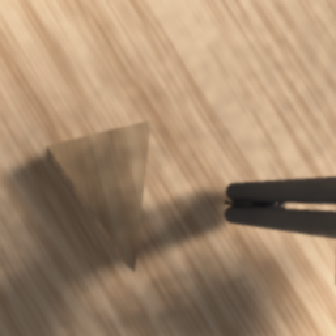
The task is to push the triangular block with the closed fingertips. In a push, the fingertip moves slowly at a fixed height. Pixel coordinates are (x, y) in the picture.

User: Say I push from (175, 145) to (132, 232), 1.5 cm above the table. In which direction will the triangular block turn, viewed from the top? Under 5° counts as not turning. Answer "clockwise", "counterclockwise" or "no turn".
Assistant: clockwise

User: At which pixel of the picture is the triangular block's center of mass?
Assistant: (106, 179)
